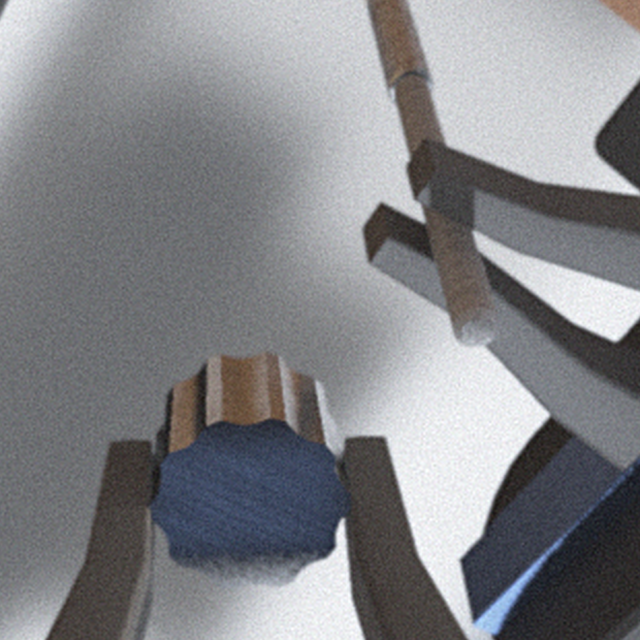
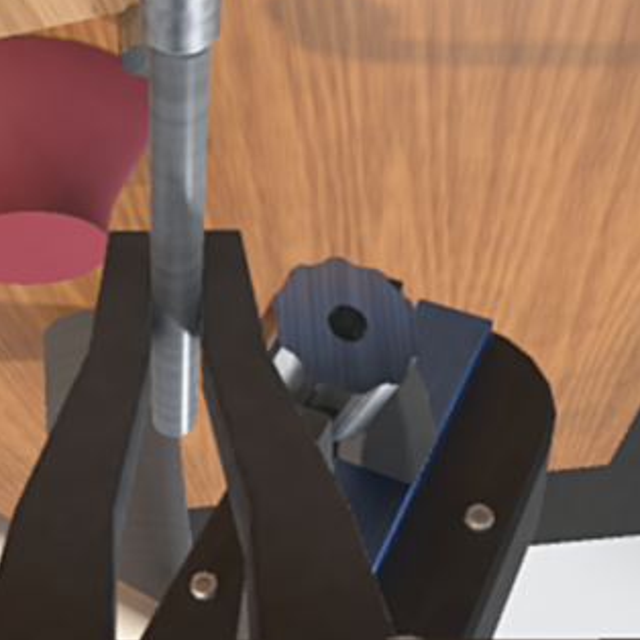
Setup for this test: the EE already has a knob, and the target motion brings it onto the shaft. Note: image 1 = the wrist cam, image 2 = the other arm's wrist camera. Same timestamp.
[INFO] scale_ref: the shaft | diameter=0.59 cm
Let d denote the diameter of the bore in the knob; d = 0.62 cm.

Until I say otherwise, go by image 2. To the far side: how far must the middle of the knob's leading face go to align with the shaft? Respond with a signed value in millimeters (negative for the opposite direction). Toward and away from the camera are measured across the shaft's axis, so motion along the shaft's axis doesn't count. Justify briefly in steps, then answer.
Image 2: leading end at (347,323), shaft at (174,421)
Image 1: leading end at (247,434), shaft at (477,332)
Let g be the gap along the axis, d the offset away from image 2's camera, and s the offset to the right in image 2
s ≈ 22.3 mm
In image 2 it looks -14.5 mm out along the axis: 0.53 g - 0.84 d + 0.11 s = -14.5
In image 1 it looks -31.1 mm across the axis (right is positive): -0.77 d - 0.64 s = -31.1
Solving: g = 2.7 mm, d = 21.9 mm
=> -21.9

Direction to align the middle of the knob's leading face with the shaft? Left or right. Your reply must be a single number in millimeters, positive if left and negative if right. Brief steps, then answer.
Leading end at (347,323), shaft at (174,421)
Gap along the axis ≈ 2.8 mm
Pushed straight on, it lands at (350,311)
Its miss has a component of 162.3 px right
Scale that way ≈ 7.27 px/mm
Offset = 162.3 / 7.27 = 22.3 mm
=> 22.3

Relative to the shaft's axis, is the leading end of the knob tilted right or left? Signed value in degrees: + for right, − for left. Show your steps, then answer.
Leading end at (347,323)
10 mm back along its center line: (325,355)
If it were straight, that would be at (340,362)
The difference has a component of 15.0 px left
At about 6.7 px/mm, that's 15.0 / 6.7 = 2.2 mm
Its back end leans asin(2.2 / 10) = 13° that way, so its leading end points right
=> 13

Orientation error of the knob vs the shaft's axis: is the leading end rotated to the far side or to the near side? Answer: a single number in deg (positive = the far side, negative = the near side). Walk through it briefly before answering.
Leading end at (347,323)
10 mm back along its center line: (325,355)
If it were straight, that would be at (340,362)
The difference has a component of 4.5 px to the far side
At about 5.41 px/mm, that's 4.5 / 5.41 = 0.8 mm
Its back end leans asin(0.8 / 10) = 5° that way, so its leading end points to the near side
=> -5
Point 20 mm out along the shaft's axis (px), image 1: (507,438)
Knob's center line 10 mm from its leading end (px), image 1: (248,471)
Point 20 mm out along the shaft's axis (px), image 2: (173,494)
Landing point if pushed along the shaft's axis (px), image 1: (246,420)

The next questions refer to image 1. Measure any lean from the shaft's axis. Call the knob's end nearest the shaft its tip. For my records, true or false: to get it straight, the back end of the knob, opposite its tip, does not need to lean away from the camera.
False
